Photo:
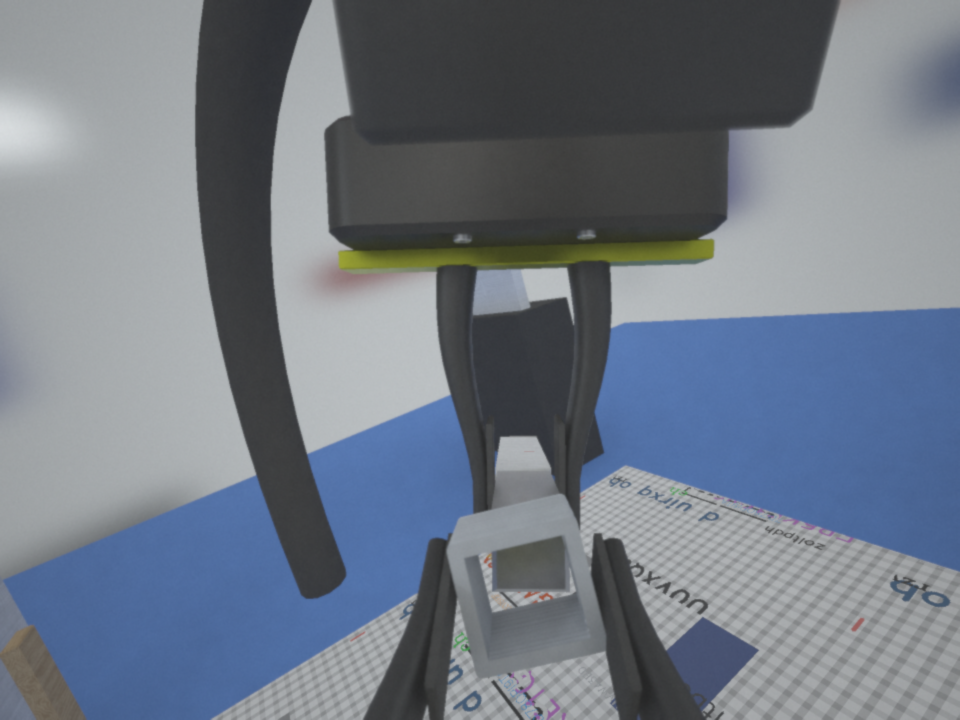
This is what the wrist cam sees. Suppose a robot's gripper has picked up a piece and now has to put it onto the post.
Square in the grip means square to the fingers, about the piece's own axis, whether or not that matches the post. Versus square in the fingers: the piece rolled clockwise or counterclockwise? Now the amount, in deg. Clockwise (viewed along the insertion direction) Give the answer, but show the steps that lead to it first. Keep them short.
Across its leading end, its midline runs from (469, 572) to (578, 547)
Square in the fingers, that would run from (468, 559) to (579, 560)
So it's rolled about 13° counterclockwise
=> 13° counterclockwise
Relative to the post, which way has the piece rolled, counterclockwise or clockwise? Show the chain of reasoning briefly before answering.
Across its leading end, its midline runs from (469, 572) to (578, 547)
Matched to the post, that would run from (468, 559) to (579, 560)
So it's rolled about 13° counterclockwise
=> Counterclockwise
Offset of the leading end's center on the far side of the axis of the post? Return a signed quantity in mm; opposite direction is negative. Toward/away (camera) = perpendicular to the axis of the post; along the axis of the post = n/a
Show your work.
Leading end at (523, 560), post at (530, 554)
Gap along the axis ≈ 0.2 mm
Pushed straight on, it lands at (523, 559)
Its miss has a component of 5.0 px to the far side
Scale that way ≈ 3.85 px/mm
Offset = 5.0 / 3.85 = 1.3 mm
=> 1.3
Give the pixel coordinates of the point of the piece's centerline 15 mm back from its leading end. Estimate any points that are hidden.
(525, 585)
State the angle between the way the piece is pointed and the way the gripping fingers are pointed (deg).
25
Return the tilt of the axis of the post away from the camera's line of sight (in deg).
20
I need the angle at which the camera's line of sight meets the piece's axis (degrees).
21
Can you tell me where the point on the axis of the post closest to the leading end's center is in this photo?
(530, 554)
